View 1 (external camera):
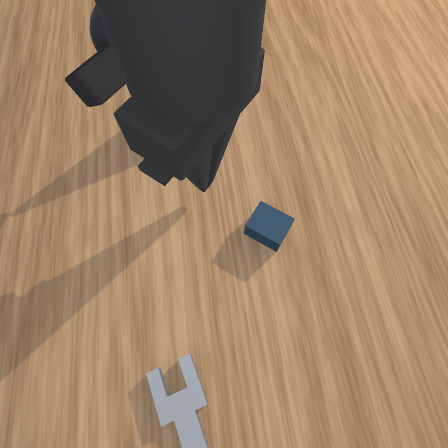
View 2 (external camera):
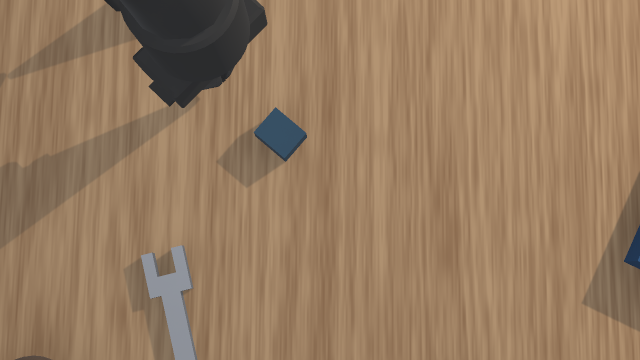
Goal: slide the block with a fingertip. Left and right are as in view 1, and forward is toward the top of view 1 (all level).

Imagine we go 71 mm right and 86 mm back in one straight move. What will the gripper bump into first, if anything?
The block
